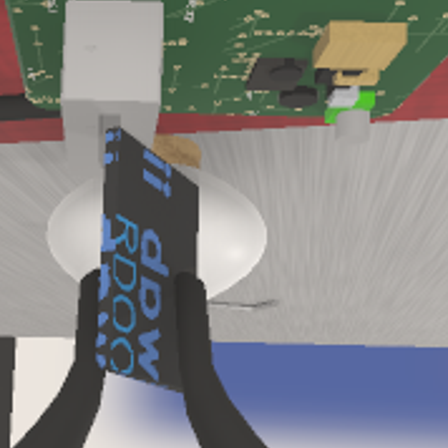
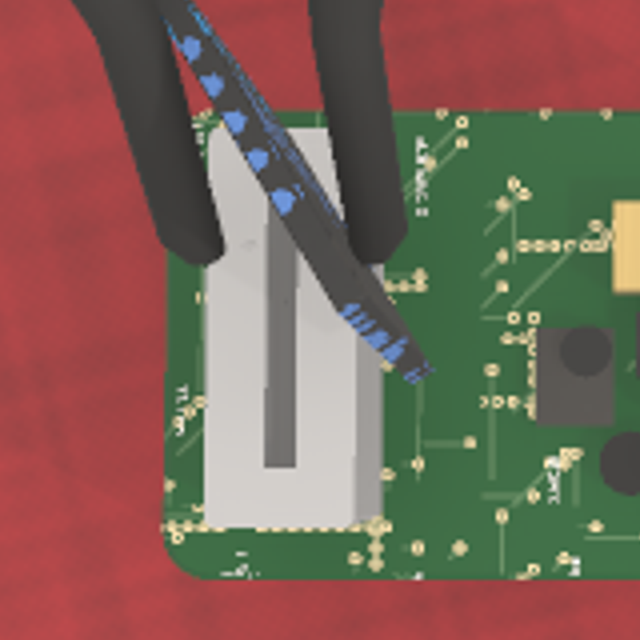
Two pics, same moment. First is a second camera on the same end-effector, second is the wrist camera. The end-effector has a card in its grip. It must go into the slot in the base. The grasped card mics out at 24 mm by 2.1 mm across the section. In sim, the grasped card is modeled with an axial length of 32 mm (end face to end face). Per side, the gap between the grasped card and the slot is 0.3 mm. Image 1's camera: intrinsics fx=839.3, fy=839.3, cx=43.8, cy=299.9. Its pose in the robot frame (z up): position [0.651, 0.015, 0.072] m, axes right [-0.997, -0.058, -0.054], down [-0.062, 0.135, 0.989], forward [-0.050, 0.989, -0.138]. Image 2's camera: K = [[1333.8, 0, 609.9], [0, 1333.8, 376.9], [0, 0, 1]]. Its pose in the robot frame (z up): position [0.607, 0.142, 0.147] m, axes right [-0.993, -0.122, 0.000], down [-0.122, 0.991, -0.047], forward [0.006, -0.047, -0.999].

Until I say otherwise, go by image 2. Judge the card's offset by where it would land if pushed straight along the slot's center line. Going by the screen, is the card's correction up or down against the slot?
The correction is down on the screen.
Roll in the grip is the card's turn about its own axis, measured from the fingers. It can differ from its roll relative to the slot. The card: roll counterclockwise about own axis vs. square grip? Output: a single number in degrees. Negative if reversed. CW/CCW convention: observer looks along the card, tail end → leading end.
32
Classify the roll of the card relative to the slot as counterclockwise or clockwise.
counterclockwise
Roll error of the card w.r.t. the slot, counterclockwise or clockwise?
counterclockwise
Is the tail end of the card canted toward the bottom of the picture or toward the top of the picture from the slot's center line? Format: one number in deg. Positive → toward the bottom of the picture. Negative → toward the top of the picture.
-5
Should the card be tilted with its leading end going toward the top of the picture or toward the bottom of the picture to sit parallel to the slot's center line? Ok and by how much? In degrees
5° up
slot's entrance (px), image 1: [108, 144]
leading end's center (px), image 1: [155, 159]
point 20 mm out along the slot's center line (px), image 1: [102, 275]
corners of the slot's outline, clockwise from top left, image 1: [100, 114], [119, 115], [116, 168], [99, 168]
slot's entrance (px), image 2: [281, 326]
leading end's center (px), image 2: [351, 258]
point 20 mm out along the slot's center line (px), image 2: [212, 302]
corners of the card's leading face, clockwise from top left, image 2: [269, 147], [291, 135], [434, 371], [413, 385]
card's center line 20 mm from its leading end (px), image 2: [297, 193]
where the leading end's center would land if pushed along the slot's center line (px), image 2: [359, 264]
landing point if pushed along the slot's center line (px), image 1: [156, 133]
